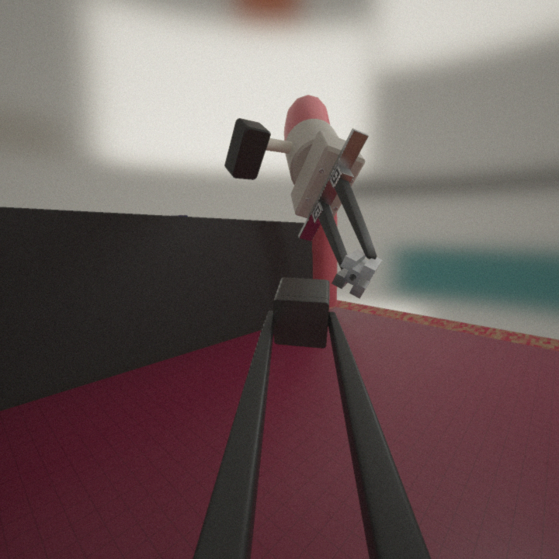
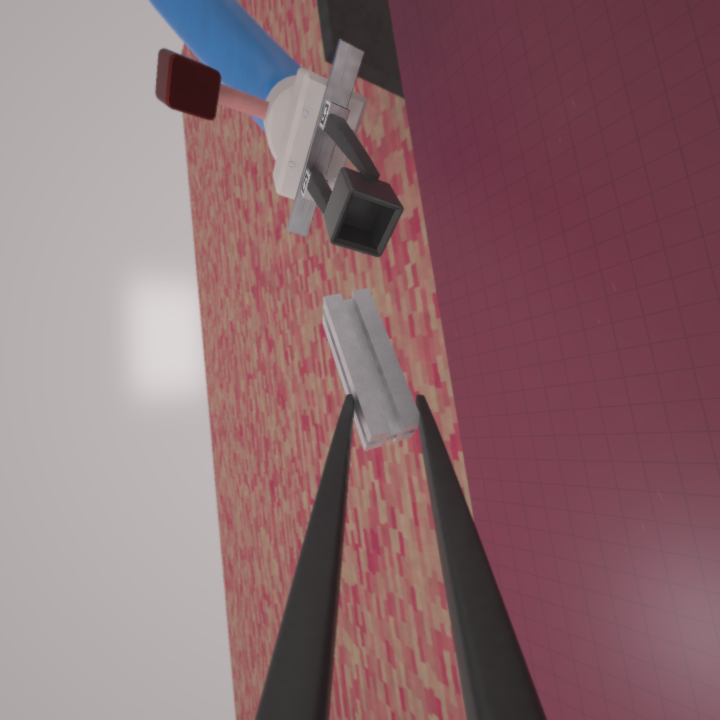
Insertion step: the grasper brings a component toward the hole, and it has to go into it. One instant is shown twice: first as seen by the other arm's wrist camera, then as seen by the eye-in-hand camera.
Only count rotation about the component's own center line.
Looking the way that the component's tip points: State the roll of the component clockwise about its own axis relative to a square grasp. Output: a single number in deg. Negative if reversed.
8.2
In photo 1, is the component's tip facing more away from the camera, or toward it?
Toward
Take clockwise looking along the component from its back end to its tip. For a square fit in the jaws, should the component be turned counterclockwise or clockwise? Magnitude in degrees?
Counterclockwise, 8.2 degrees
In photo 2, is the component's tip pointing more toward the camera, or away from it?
Away
